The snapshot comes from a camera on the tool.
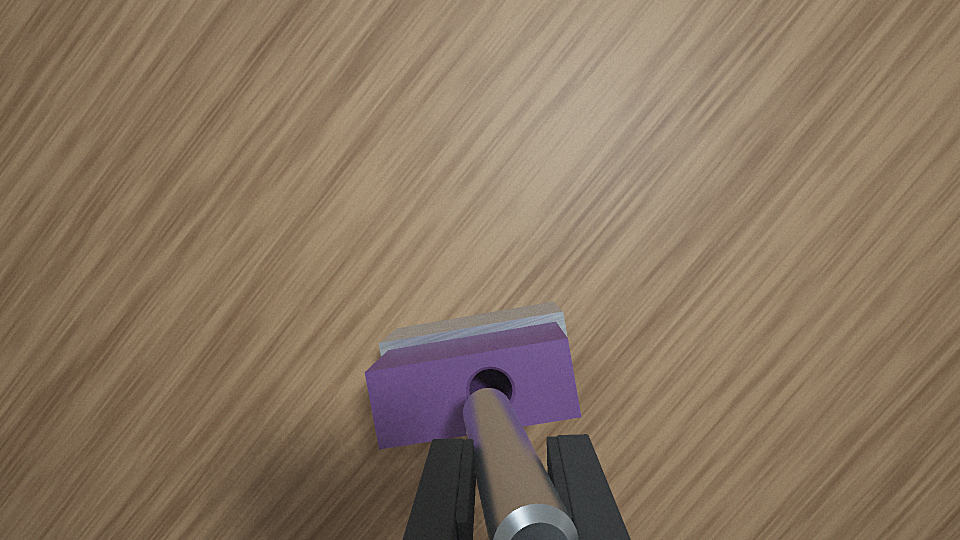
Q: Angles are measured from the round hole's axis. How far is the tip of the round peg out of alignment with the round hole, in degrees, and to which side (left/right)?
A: 8 degrees, left

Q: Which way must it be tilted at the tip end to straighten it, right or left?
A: right
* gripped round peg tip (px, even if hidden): [486, 409]
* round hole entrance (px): [490, 391]
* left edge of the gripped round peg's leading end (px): [469, 409]
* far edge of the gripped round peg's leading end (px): [485, 427]
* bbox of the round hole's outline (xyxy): [469, 369, 512, 412]
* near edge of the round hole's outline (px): [492, 369]
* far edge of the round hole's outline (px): [489, 412]
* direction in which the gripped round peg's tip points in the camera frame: [-0.10, -0.05, 0.99]
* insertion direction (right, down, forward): [0.04, -0.05, 1.00]
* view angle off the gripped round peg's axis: 20 degrees
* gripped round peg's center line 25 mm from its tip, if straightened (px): [483, 443]
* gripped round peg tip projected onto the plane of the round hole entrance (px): [488, 390]
